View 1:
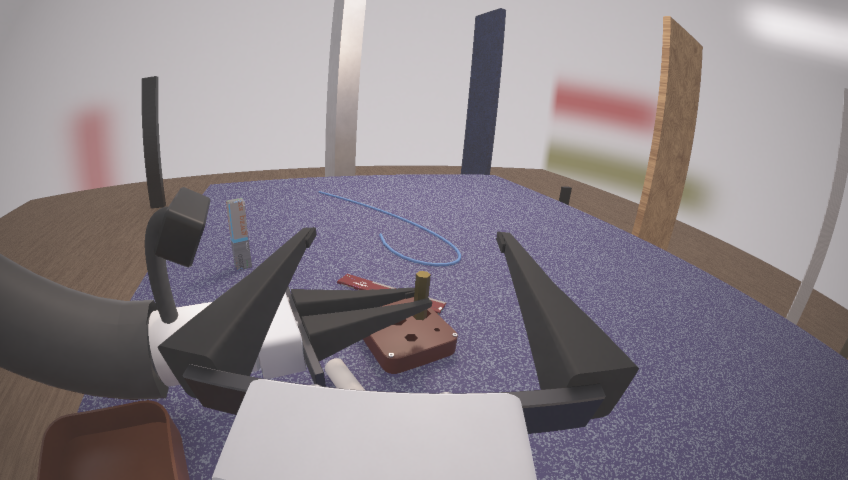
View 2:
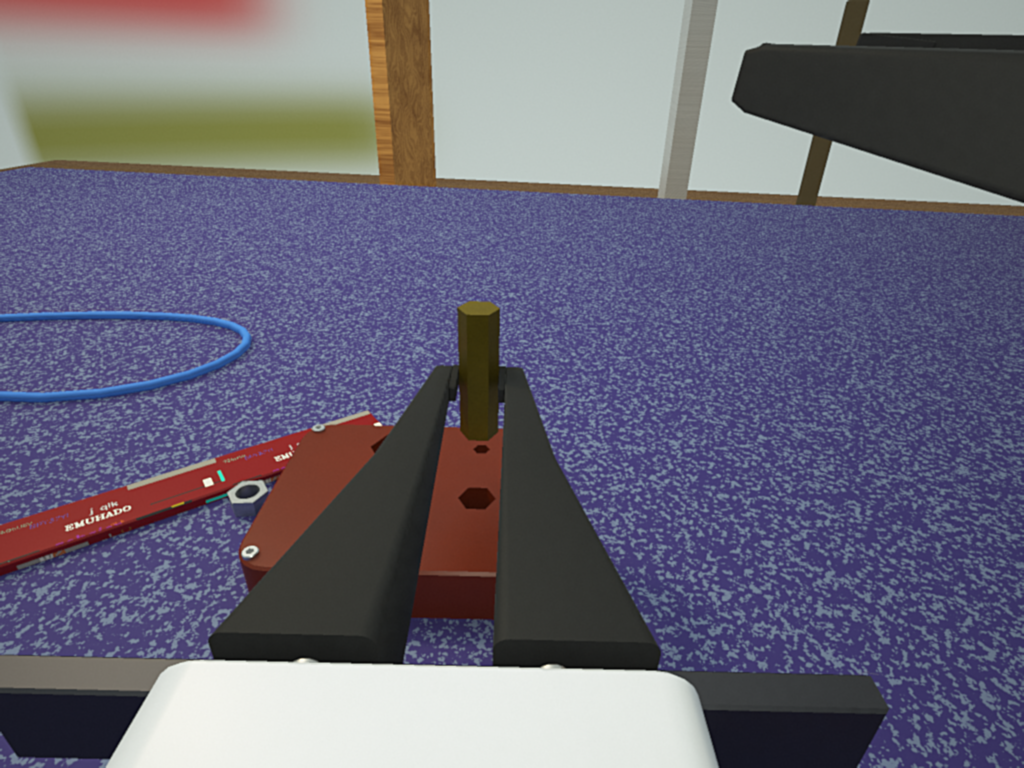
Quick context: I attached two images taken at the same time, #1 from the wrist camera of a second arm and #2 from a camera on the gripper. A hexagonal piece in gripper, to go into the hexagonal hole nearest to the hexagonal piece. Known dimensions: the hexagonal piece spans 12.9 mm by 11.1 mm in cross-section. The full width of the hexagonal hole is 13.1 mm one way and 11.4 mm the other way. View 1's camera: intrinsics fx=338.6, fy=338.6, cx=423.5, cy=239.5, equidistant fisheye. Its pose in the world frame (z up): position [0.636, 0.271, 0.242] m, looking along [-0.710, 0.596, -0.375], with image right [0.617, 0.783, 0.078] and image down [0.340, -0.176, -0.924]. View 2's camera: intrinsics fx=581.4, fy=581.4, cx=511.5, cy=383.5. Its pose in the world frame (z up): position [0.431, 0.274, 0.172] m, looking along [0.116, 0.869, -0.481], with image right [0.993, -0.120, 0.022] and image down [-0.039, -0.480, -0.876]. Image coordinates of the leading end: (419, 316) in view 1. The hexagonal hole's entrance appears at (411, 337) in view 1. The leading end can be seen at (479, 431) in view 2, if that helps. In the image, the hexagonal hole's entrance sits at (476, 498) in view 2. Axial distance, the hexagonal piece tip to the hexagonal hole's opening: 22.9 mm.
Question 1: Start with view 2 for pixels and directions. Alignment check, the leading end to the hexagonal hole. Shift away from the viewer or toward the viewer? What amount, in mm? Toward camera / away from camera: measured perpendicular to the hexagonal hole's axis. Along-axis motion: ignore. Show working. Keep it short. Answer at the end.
View 2: leading end at (479, 431), hexagonal hole at (476, 498)
View 1: leading end at (419, 316), hexagonal hole at (411, 337)
Let g be the gap along the axis, d the offset away from view 2's camera, and s the offset to the right in view 2
s ≈ 1.0 mm
In view 2 it looks 22.0 mm out along the axis: 0.77 g + 0.64 d = 22.0
In view 1 it looks 6.2 mm across the axis (right is positive): 0.82 d + 0.58 s = 6.2
Solving: g = 22.9 mm, d = 6.9 mm
Answer: 6.9 mm toward

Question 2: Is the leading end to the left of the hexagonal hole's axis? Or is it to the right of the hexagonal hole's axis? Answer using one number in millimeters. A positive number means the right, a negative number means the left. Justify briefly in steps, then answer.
Leading end at (479, 431), hexagonal hole at (476, 498)
Gap along the axis ≈ 22.9 mm
Pushed straight in, it lands at (479, 485)
Its miss has a component of 2.9 px to the right
Scale that way ≈ 2.87 px/mm
Offset = 2.9 / 2.87 = 1.0 mm
Answer: 1.0
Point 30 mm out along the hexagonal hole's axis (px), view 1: (413, 311)
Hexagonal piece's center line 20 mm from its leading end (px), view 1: (421, 298)
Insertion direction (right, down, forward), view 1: [-0.08, 0.92, 0.37]
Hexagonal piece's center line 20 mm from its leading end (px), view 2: (479, 378)
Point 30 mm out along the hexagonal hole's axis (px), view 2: (476, 424)
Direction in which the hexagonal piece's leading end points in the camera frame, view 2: [-0.02, 0.88, 0.48]
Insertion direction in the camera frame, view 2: [-0.02, 0.88, 0.48]
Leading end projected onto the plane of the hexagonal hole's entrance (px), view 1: (417, 336)
